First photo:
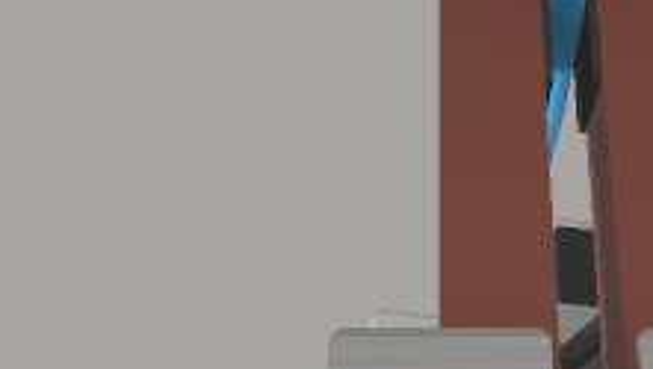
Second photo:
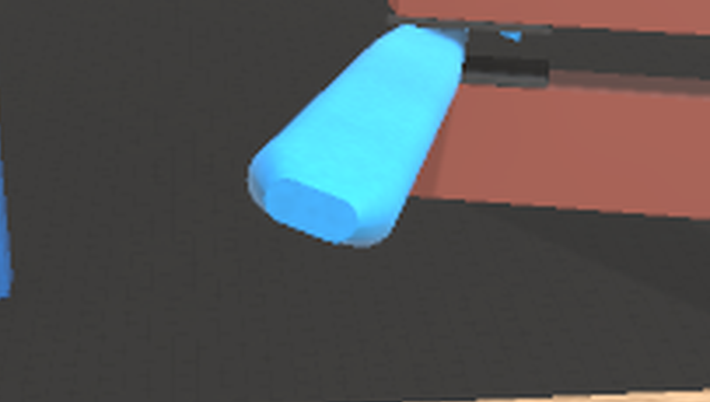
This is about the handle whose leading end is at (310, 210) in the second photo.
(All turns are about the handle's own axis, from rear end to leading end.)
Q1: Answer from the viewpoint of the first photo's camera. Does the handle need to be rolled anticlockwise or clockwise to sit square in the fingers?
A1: Clockwise

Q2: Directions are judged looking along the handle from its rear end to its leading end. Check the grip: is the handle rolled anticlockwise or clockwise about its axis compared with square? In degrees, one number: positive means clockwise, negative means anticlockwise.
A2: -18

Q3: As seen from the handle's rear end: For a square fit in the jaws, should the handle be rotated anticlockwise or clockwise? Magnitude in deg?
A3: Clockwise, 18°
